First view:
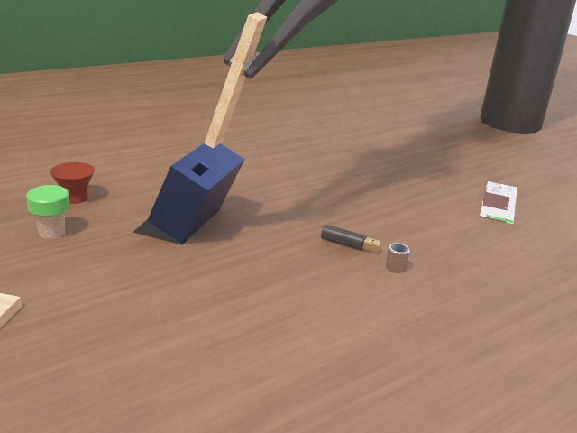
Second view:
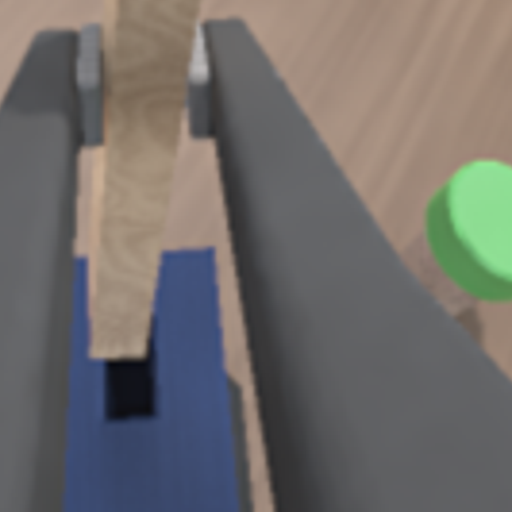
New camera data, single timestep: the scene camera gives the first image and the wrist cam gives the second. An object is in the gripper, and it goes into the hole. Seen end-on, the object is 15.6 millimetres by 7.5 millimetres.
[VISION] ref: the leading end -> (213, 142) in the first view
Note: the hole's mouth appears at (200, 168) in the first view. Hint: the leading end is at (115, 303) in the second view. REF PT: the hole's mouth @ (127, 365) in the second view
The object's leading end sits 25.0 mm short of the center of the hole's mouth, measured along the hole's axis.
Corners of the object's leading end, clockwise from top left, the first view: (204, 143), (213, 136), (222, 141), (213, 148)
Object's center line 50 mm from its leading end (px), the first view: (235, 81)
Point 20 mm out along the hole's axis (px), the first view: (210, 147)
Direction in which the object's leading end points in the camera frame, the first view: [-0.36, 0.77, 0.53]
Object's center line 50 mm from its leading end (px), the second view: (134, 126)
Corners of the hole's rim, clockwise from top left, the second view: (101, 318), (149, 315), (154, 414), (104, 418)
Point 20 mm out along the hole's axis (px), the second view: (122, 316)
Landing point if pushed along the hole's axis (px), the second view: (122, 366)
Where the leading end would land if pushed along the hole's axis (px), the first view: (201, 169)
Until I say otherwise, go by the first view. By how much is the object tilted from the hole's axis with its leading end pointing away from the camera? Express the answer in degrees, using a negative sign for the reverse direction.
-1
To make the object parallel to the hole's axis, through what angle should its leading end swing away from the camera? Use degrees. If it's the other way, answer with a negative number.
1
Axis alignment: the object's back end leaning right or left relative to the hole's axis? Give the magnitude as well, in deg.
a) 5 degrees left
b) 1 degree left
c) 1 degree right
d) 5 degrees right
a
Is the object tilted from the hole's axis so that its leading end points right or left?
Right
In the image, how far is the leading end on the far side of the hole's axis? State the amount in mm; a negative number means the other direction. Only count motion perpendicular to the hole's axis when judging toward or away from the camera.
-0.2
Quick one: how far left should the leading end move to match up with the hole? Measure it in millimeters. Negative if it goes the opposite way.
0.8
